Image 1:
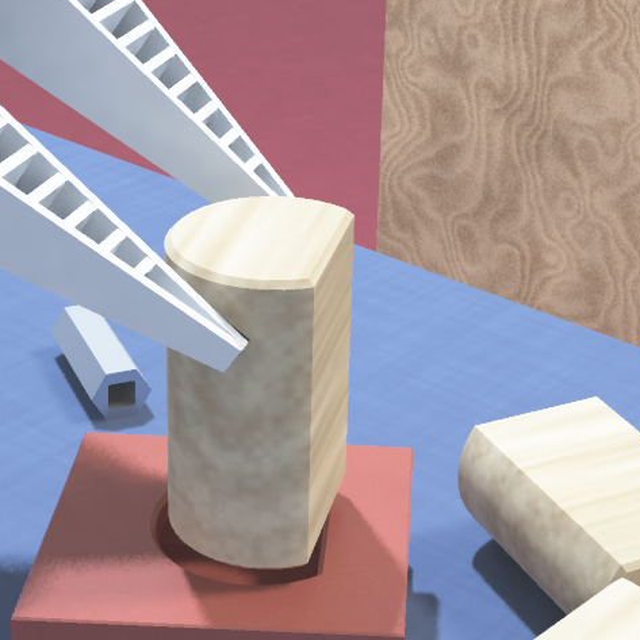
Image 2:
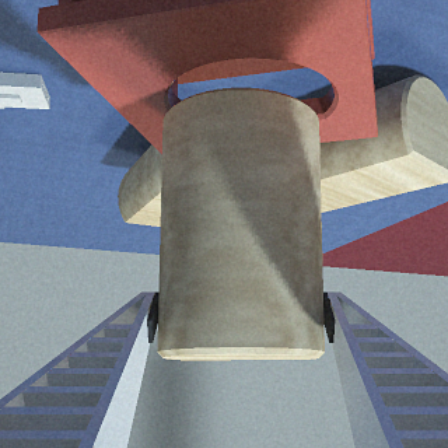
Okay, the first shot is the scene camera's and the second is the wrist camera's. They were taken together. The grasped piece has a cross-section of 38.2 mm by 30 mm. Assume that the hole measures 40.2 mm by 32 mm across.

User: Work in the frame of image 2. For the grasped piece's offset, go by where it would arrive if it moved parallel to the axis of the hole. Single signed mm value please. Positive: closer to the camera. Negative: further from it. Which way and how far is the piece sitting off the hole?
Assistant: -3

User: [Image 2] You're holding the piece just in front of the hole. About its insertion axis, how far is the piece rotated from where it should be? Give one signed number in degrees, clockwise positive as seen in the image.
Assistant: +9.1°

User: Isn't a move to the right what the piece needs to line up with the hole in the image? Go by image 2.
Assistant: Yes

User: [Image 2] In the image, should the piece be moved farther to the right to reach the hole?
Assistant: Yes

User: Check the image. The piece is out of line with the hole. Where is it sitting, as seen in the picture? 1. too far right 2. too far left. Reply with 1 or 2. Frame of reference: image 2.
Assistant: 2
